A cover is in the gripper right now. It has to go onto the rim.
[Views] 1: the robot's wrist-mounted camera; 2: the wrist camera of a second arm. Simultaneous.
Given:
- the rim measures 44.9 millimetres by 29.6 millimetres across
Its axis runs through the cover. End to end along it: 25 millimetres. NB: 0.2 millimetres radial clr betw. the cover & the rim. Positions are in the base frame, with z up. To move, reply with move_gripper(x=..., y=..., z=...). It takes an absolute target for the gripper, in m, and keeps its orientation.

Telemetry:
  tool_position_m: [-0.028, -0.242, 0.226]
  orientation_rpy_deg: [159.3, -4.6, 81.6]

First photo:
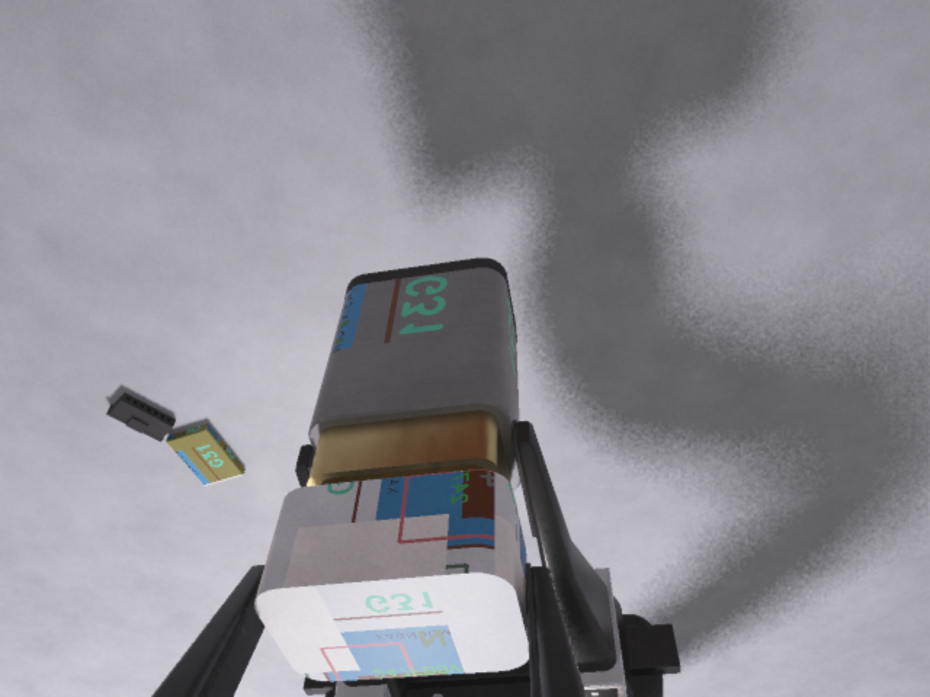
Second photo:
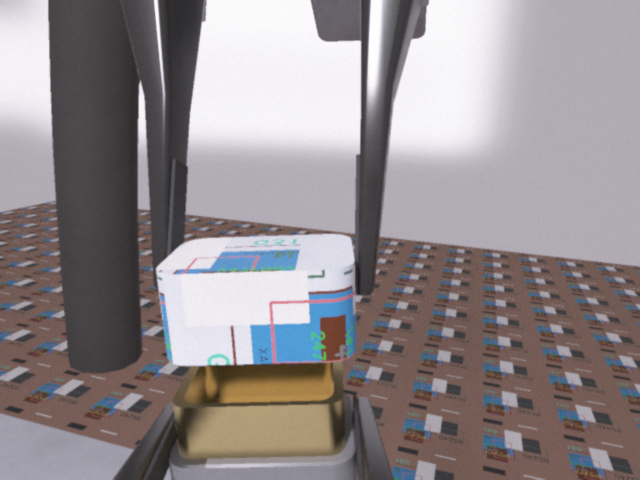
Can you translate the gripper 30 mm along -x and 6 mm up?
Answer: move_gripper(x=-0.058, y=-0.242, z=0.232)
